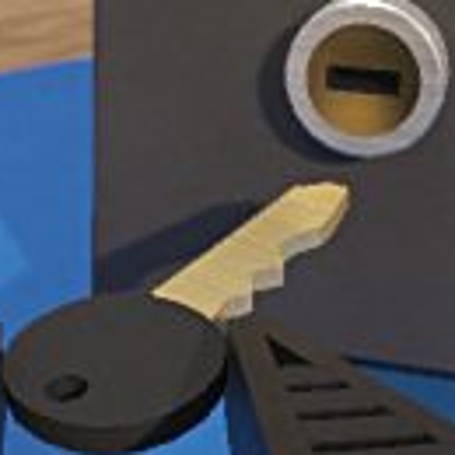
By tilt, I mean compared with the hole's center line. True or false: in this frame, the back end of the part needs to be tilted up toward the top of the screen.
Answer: True

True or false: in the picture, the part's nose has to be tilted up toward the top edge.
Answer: False

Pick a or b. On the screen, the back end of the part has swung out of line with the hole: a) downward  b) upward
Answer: a

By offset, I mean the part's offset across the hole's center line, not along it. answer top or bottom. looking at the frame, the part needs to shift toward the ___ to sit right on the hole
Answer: top

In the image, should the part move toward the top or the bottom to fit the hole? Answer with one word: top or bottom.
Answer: top

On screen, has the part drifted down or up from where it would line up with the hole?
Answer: Down

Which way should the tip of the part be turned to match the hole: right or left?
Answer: Left
